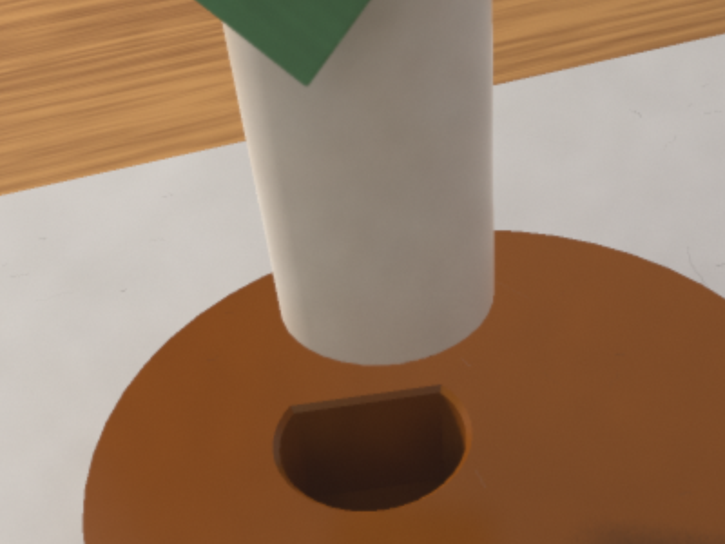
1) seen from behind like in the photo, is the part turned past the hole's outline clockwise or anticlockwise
clockwise

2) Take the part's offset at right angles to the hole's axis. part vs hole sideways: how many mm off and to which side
4.5 mm, right

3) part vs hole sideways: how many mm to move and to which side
4.5 mm, left
